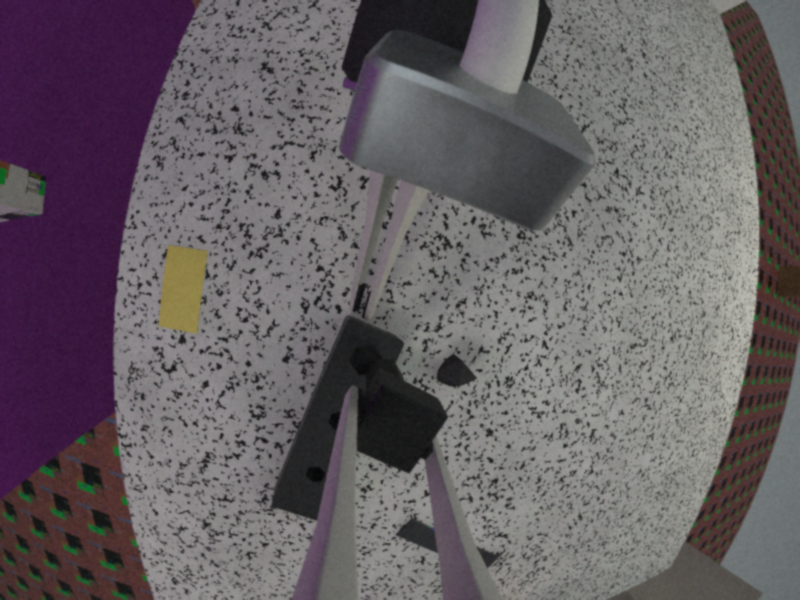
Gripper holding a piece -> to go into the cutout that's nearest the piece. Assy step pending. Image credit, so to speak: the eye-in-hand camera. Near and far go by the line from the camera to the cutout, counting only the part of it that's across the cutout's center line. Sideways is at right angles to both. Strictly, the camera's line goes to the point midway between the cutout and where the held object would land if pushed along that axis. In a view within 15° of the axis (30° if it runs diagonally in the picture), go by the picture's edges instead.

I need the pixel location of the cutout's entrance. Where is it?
(365, 360)
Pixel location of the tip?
(383, 374)
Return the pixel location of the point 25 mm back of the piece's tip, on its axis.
(387, 392)
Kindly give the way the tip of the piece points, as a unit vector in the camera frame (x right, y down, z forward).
[-0.11, -0.11, 0.99]
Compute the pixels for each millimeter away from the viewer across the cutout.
1.7
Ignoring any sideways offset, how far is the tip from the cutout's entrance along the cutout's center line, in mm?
Hard to tell when looking along the axis: about 22 to 44 mm. A look from the side would help.
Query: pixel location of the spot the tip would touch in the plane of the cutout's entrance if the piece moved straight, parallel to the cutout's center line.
(375, 360)
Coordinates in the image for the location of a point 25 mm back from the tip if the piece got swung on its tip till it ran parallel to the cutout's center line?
(393, 389)
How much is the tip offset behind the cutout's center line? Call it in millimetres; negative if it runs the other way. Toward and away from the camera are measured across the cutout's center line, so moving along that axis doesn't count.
2.6
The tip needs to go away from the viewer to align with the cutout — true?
No
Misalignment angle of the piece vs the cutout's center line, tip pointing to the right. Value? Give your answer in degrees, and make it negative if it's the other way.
6
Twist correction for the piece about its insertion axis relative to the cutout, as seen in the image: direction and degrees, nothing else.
counterclockwise 6°
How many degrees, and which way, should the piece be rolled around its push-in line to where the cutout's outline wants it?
6° counterclockwise.
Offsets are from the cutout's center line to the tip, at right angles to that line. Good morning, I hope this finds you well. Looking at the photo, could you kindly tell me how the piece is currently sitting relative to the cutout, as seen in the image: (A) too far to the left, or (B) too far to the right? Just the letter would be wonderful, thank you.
B
